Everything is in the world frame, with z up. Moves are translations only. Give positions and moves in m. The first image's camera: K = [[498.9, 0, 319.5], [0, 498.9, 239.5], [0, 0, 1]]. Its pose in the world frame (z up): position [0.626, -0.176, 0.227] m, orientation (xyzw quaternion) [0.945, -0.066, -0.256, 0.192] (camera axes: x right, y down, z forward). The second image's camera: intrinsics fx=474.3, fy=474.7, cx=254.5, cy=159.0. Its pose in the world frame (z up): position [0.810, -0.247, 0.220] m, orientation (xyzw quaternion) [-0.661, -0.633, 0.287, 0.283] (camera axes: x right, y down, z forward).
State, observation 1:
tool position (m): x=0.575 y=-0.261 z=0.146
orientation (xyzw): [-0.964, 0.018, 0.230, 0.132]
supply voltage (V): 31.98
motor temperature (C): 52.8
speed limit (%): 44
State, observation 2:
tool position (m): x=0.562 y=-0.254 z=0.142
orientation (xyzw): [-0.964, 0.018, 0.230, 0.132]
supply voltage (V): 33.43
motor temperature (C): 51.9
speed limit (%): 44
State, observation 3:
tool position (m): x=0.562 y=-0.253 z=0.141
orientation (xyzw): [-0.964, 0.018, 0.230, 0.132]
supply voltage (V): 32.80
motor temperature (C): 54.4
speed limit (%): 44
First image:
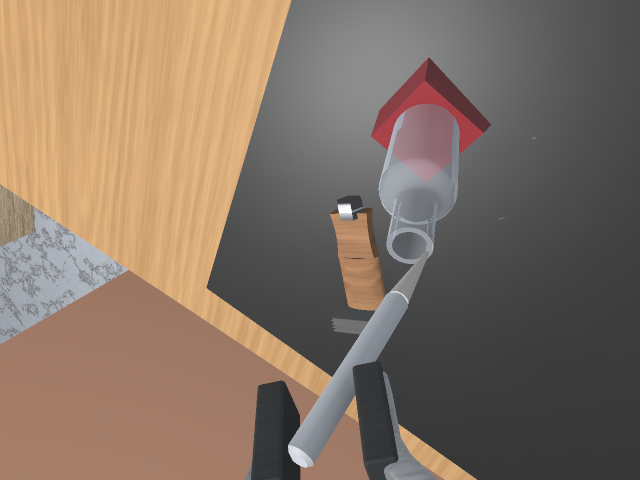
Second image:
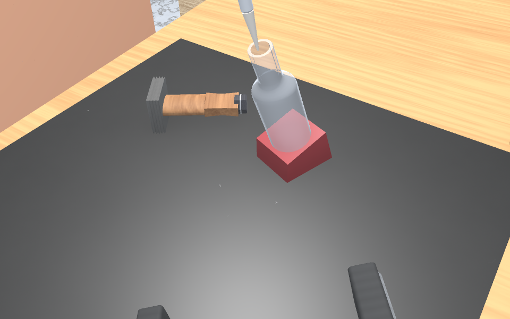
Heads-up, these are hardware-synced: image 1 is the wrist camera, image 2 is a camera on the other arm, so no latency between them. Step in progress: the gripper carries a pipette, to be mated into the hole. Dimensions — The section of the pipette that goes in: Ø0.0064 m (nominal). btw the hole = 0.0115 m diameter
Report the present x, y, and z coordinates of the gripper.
x=0.562 y=-0.253 z=0.141

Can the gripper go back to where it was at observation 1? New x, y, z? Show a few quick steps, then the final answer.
Now at x=0.562 y=-0.253 z=0.141
Move by x=0.013 y=-0.008 z=0.005
x: 0.562 + 0.013 = 0.575
y: -0.253 - 0.008 = -0.261
z: 0.141 + 0.005 = 0.146
Final answer: x=0.575 y=-0.261 z=0.146
